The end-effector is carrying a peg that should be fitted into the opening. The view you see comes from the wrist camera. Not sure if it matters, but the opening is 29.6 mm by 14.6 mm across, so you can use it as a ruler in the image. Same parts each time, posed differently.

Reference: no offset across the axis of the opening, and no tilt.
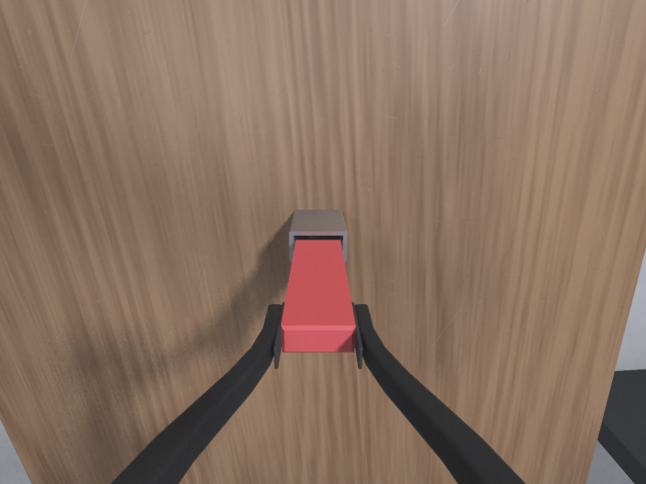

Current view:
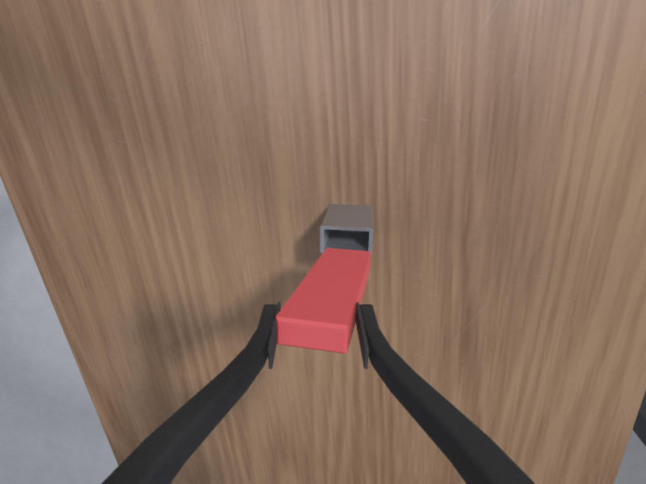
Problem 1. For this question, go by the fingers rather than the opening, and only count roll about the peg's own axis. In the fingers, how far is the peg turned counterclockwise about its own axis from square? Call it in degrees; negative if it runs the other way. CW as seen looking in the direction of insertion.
-1.1
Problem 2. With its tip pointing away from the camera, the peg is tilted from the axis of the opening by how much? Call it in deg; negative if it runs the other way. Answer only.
6.0
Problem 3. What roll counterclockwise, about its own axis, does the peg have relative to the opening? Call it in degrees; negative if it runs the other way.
0.0
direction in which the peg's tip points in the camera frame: [0.22, -0.27, 0.94]
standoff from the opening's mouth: 0.0267 m

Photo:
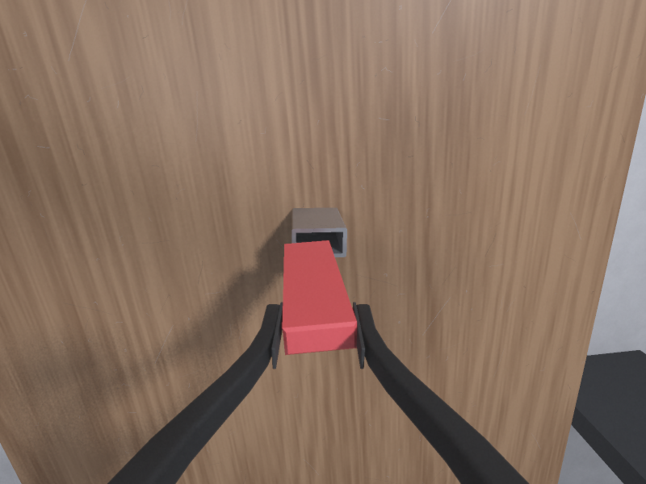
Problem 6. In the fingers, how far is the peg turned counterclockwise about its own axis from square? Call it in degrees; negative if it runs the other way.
3.3
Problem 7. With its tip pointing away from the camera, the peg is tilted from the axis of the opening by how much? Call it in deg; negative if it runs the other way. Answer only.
1.1
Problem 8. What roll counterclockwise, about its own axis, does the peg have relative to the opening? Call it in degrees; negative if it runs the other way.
3.2
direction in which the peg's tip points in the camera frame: [-0.08, -0.33, 0.94]
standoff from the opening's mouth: 0.0136 m

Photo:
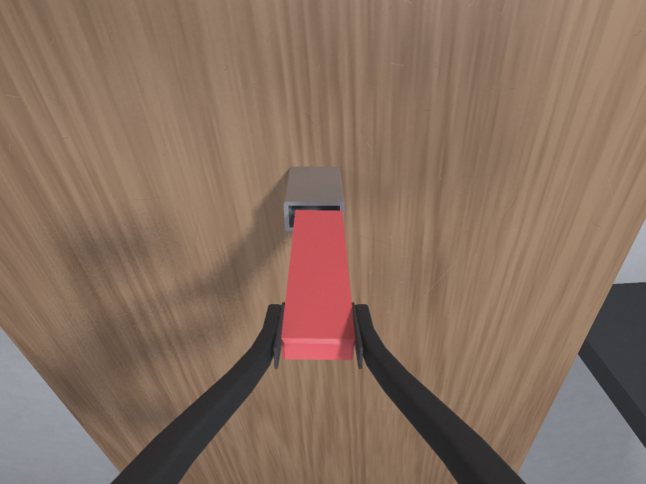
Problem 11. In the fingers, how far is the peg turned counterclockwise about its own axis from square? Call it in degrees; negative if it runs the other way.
-1.2
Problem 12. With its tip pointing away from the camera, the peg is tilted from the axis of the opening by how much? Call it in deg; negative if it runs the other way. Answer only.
-0.7
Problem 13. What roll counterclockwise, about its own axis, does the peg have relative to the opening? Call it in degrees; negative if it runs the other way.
-1.2
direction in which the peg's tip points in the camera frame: [0.00, -0.58, 0.81]
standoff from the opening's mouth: 0.0046 m

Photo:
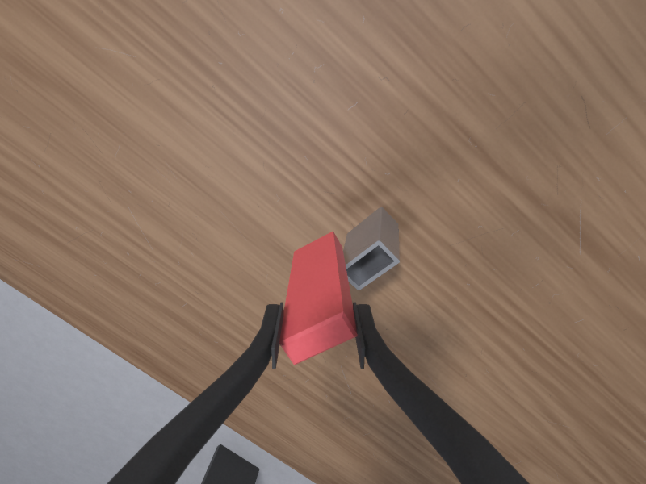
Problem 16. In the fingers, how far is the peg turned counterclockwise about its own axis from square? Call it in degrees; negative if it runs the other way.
29.0
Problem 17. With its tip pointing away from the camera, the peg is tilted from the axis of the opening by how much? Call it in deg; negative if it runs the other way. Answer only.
10.9
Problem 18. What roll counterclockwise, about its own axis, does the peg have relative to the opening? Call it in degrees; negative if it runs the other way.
-16.1
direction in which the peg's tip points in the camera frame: [0.00, -0.35, 0.94]
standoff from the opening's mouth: 0.0080 m

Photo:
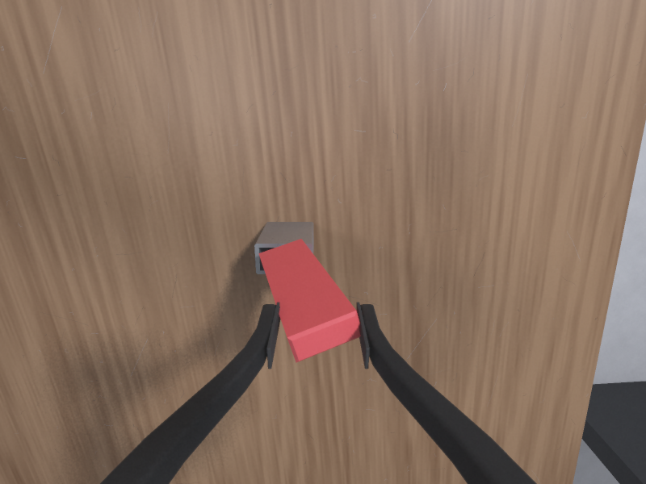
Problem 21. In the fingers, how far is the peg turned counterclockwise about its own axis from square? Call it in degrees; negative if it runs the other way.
15.6
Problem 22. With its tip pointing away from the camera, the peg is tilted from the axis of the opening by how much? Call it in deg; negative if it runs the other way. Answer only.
4.4
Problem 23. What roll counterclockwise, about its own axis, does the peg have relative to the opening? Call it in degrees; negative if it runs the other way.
15.6
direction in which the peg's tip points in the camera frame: [-0.26, -0.31, 0.92]
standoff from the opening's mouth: 0.0034 m

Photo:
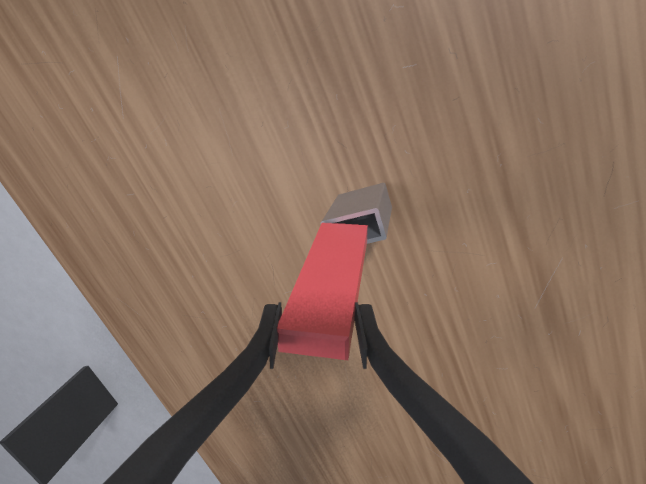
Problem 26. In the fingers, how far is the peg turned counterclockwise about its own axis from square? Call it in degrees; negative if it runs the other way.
1.3
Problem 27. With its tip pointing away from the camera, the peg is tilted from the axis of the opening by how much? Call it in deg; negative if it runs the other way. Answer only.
-1.5
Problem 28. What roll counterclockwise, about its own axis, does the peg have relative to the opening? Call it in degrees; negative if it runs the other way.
-18.8
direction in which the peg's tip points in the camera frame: [0.19, -0.48, 0.86]
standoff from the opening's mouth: 0.0010 m

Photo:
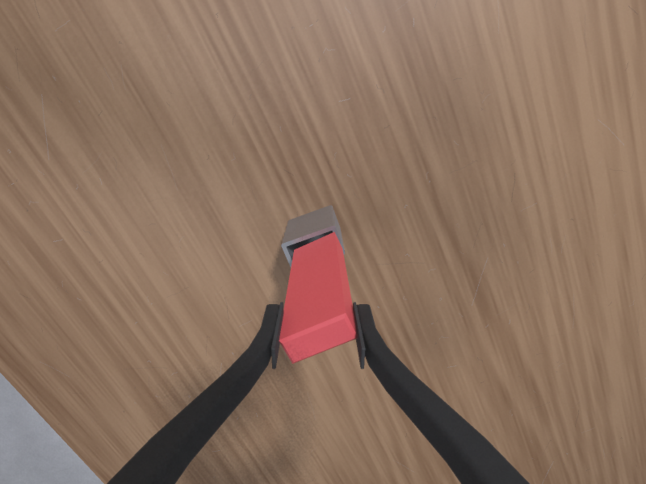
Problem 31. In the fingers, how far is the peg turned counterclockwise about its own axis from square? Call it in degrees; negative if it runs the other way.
25.3
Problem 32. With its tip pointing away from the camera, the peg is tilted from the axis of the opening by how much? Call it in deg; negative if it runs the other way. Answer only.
0.0
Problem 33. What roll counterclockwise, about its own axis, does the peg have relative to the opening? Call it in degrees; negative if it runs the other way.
4.9
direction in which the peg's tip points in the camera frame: [0.00, -0.35, 0.94]
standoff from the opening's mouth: 0.0037 m
